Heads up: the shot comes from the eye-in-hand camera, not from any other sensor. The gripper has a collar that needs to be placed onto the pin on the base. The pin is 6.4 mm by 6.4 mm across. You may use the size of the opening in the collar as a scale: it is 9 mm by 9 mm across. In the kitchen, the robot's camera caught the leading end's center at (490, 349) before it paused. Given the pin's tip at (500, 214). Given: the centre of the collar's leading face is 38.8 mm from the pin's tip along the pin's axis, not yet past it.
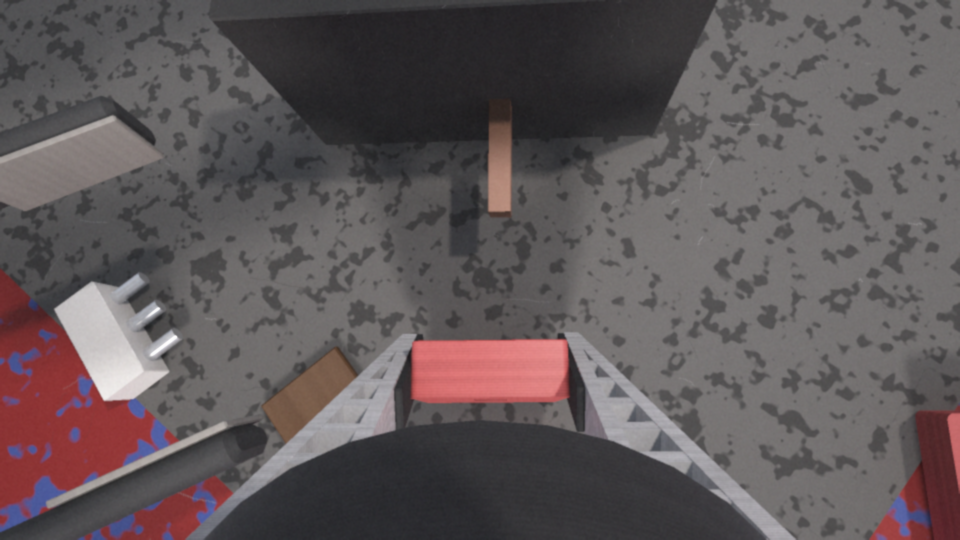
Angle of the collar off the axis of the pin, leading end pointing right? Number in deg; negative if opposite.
-1

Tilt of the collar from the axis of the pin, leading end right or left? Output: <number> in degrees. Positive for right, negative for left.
-1

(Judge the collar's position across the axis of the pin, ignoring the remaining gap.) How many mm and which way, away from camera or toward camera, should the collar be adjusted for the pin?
4 mm toward the camera.

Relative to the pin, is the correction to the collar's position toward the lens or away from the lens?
Toward the lens

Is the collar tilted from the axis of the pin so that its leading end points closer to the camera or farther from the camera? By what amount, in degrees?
Farther, 4 degrees

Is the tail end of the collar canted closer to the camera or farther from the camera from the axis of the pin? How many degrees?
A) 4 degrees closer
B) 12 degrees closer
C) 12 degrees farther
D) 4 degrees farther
A

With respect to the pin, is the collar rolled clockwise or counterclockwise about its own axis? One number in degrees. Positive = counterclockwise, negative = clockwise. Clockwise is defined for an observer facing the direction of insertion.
-4

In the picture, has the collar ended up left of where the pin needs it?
Yes

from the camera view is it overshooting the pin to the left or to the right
to the left

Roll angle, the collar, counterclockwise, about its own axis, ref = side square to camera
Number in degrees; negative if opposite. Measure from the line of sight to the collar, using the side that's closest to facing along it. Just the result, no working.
0

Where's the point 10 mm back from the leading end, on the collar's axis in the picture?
(490, 385)

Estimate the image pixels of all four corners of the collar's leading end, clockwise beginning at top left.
(410, 340), (568, 339), (553, 356), (428, 357)

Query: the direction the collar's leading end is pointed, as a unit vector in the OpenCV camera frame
[-0.01, -0.96, 0.27]

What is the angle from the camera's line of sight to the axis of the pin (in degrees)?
74 degrees

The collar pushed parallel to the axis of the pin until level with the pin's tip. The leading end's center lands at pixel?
(491, 217)
